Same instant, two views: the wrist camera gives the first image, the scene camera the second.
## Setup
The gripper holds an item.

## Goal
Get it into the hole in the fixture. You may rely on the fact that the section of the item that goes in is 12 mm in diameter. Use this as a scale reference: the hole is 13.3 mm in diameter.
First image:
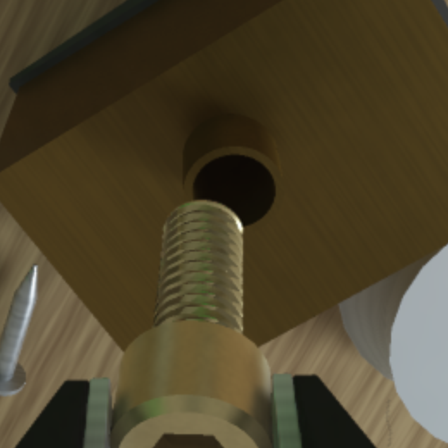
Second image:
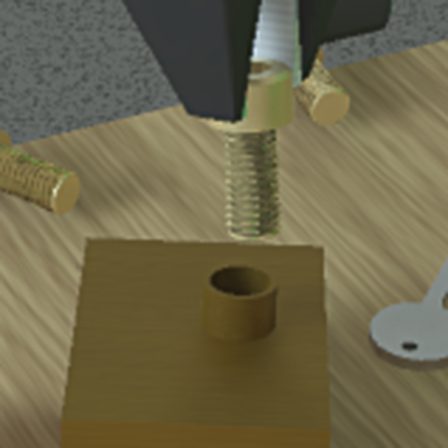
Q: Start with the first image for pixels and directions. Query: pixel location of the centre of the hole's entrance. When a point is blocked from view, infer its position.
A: (233, 191)
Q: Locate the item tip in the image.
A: (203, 229)
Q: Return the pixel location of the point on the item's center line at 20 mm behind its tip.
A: (197, 339)
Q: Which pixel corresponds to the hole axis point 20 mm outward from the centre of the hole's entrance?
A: (242, 272)
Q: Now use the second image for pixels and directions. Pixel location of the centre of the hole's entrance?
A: (240, 280)
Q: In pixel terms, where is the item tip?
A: (254, 232)
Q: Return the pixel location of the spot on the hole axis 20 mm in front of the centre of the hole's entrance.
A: (243, 198)
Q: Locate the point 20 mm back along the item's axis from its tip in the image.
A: (251, 144)
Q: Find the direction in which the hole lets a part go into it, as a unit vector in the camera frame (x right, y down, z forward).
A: [-0.01, 0.88, 0.48]
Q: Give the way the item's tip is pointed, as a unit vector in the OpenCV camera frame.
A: [0.05, 0.93, 0.36]
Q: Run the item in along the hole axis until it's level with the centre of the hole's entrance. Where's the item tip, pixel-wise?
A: (252, 271)
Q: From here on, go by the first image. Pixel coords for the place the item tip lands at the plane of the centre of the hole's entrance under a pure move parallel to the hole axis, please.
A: (201, 192)
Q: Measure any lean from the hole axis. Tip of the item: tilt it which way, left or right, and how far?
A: 5° to the left
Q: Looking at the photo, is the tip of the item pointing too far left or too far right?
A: It's pointing too far right.
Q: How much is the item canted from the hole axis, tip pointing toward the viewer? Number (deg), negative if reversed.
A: +7
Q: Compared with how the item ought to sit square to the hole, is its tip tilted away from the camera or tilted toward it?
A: Toward it
